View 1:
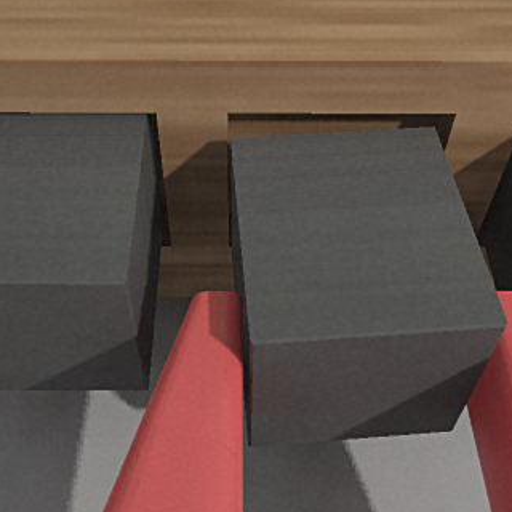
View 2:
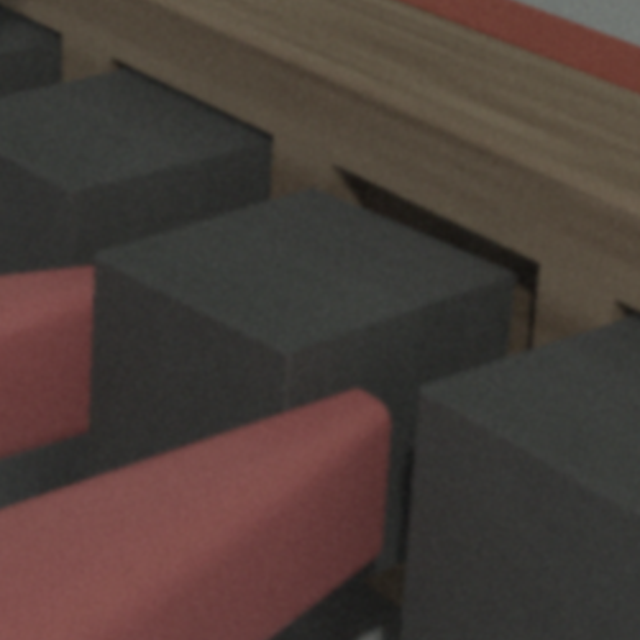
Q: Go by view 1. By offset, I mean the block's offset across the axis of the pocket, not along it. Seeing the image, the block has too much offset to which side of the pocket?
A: The left
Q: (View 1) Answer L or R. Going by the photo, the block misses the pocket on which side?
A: L
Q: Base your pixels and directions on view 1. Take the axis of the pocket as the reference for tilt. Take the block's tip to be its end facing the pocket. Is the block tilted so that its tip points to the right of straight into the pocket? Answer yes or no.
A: no
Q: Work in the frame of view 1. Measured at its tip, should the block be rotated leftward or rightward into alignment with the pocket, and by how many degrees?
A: Rightward, 5°
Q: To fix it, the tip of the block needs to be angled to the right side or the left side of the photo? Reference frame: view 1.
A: It needs to be angled to the right side.
